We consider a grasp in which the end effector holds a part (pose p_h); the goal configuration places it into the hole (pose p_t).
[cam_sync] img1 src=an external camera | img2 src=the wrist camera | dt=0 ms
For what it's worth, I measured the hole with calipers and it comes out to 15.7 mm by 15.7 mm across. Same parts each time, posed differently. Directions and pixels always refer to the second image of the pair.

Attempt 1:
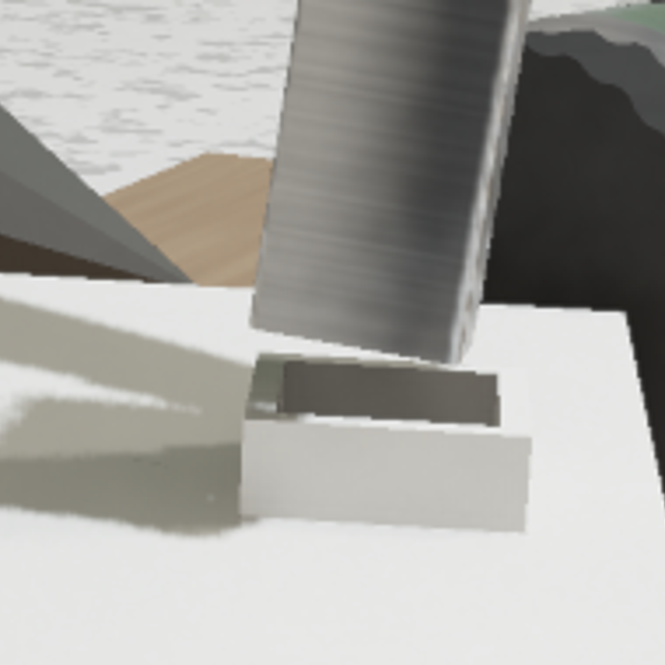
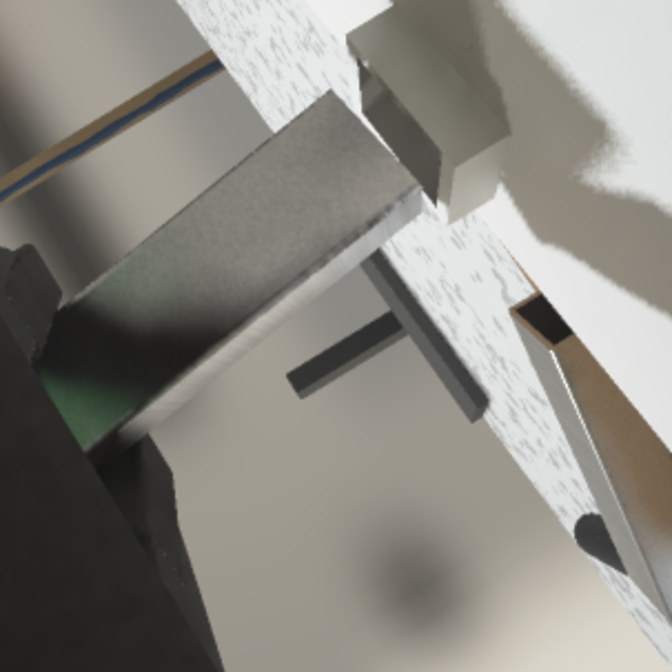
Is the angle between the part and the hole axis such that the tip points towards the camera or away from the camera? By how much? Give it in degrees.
towards, 3.7 deg

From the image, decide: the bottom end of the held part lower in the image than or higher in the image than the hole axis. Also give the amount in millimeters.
lower, 0.6 mm

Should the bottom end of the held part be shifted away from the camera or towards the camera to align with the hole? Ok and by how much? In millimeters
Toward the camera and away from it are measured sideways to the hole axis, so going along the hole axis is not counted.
away, 2.5 mm

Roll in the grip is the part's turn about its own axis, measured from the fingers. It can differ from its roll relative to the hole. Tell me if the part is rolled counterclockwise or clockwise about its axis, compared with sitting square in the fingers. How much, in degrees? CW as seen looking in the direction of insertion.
counterclockwise, 24.7 deg

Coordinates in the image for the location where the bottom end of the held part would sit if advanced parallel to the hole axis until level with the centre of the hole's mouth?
[404, 135]

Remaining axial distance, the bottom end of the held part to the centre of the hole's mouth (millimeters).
3.7 mm

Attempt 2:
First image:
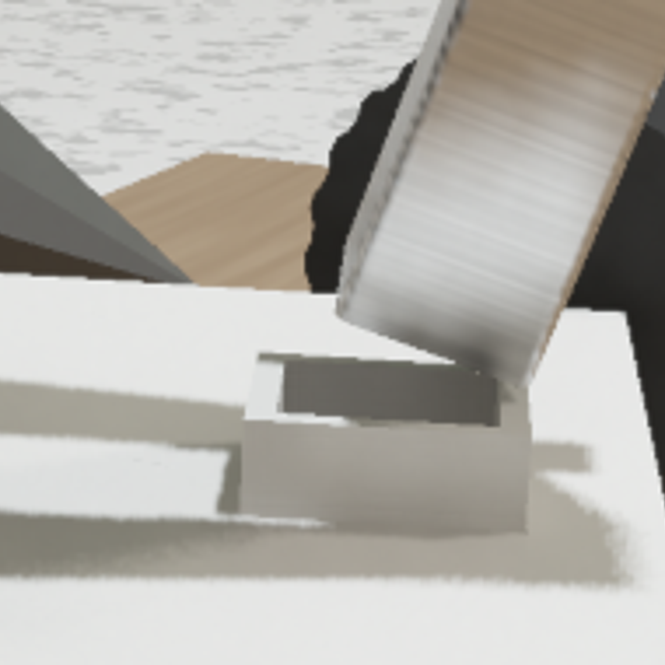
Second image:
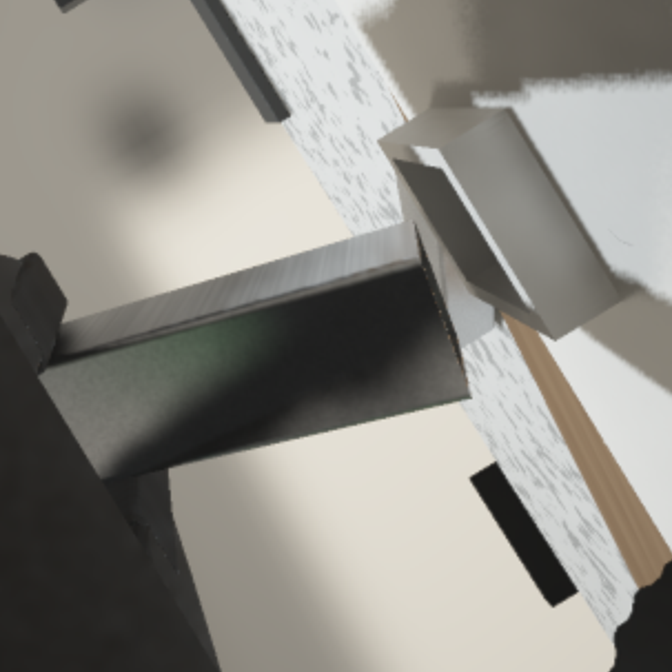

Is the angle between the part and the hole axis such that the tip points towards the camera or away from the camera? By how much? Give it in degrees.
towards, 13.3 deg

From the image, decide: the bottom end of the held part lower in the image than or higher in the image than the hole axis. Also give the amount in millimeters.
lower, 5.2 mm

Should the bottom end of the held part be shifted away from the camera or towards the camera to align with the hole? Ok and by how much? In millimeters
towards, 5.0 mm

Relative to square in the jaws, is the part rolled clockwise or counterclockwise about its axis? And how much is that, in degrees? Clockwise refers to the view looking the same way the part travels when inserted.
counterclockwise, 1.6 deg

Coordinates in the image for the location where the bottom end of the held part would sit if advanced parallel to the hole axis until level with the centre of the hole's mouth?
[478, 280]

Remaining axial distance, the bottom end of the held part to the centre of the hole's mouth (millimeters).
4.5 mm

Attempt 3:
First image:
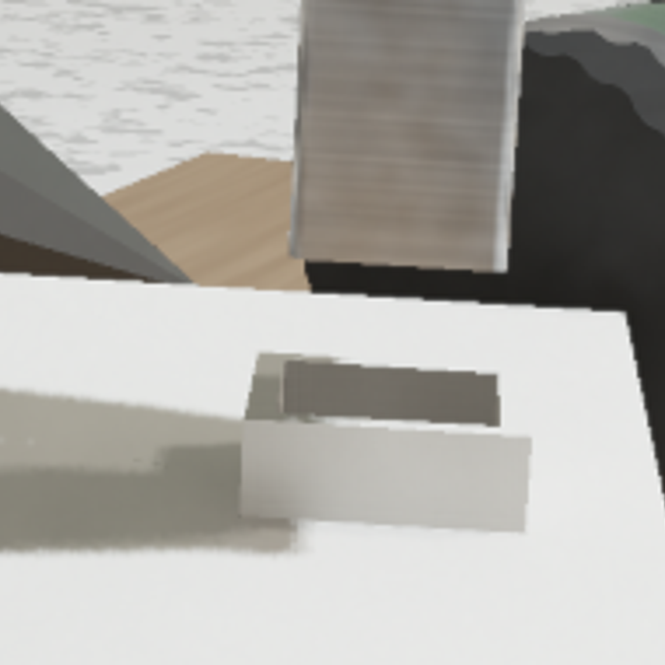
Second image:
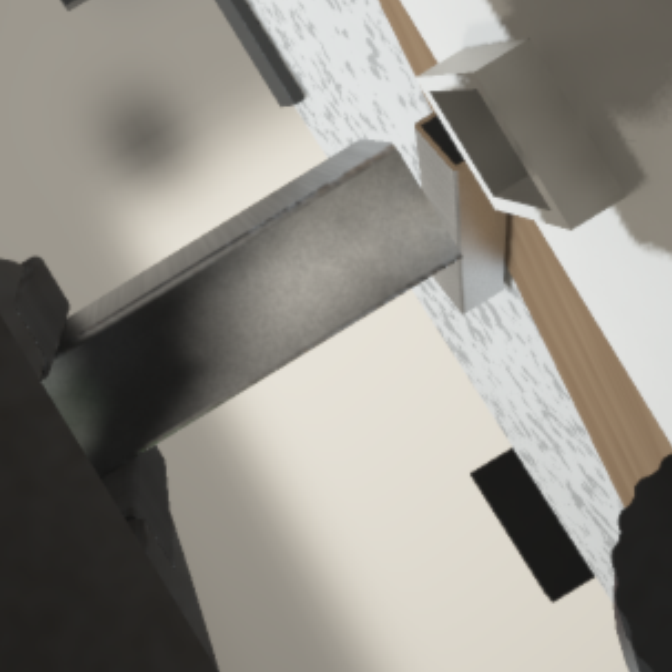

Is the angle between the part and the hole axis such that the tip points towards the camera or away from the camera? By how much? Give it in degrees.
0.0 deg

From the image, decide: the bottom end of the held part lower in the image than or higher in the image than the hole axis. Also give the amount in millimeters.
0.0 mm

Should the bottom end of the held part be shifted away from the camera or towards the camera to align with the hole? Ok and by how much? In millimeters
0.0 mm

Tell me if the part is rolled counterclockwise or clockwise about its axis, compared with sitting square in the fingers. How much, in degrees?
0.0 deg

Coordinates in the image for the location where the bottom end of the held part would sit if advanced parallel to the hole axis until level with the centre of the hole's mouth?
[485, 146]

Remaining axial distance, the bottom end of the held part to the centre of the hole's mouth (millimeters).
10.8 mm
